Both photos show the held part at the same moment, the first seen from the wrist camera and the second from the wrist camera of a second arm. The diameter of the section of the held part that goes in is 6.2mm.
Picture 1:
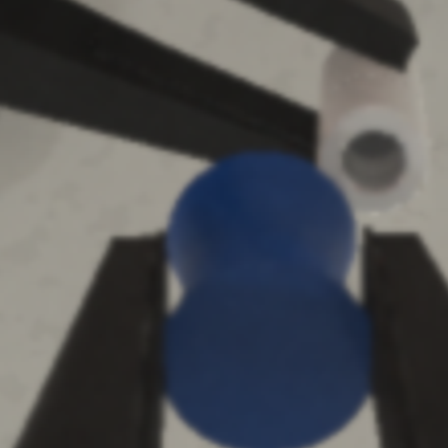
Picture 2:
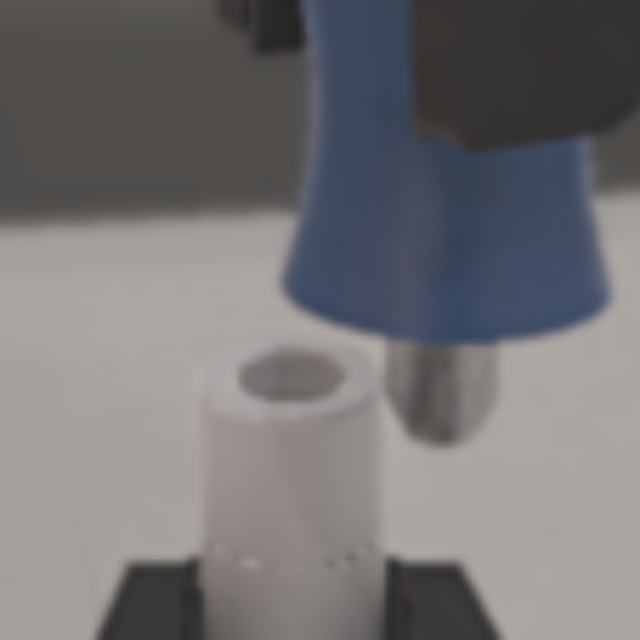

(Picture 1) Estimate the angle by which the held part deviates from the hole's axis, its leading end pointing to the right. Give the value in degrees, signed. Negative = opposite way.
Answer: -4.5
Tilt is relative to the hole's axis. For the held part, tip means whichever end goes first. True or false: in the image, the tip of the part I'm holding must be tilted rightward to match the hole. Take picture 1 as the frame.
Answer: True
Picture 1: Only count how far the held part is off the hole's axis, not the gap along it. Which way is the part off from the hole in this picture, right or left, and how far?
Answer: Left, 11.3 mm
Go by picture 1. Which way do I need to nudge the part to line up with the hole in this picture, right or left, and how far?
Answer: Right, 11.3 mm
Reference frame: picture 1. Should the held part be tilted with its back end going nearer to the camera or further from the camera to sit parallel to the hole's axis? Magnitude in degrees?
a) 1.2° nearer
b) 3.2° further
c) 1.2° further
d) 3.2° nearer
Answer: d
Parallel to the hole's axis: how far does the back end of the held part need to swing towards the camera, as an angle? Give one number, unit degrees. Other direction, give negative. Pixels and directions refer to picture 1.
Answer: 3.2
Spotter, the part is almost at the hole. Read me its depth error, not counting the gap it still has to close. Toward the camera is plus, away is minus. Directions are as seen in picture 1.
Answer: -3.9 mm
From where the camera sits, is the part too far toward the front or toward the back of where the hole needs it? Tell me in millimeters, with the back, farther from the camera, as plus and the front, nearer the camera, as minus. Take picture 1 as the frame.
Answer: +3.9 mm
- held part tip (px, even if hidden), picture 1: (259, 196)
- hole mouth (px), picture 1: (374, 161)
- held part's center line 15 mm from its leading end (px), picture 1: (263, 273)
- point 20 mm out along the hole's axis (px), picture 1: (379, 251)
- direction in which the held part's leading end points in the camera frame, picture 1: [-0.01, -0.26, 0.96]
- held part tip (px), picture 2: (440, 431)
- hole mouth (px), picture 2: (290, 373)
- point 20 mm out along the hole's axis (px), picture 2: (287, 55)
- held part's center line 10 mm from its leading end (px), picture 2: (445, 260)
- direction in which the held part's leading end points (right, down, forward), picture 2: [0.00, 0.96, 0.27]
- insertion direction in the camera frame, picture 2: [0.02, 0.93, 0.36]
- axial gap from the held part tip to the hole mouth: 1.0 mm
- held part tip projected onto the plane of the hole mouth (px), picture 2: (440, 447)
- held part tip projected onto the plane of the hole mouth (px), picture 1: (260, 192)
